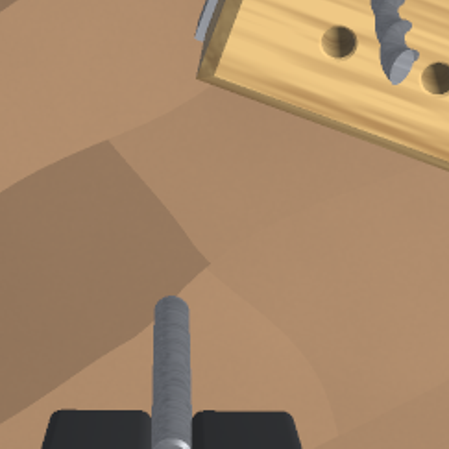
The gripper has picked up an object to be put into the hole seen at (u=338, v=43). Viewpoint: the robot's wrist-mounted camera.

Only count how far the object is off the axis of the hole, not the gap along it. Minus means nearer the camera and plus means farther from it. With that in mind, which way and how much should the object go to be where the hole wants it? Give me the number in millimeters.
-18.2 mm
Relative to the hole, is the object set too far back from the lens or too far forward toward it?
Too far back from the lens, 18.2 mm.
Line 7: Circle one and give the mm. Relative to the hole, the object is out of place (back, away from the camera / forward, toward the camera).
Back, away from the camera, 18.2 mm
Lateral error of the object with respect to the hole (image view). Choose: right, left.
Left
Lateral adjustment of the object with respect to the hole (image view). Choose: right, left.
Right
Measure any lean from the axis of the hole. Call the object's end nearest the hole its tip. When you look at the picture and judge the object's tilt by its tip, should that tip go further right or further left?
The tip should go further right.
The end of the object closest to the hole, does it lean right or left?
It leans left.
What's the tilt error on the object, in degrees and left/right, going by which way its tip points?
5° left
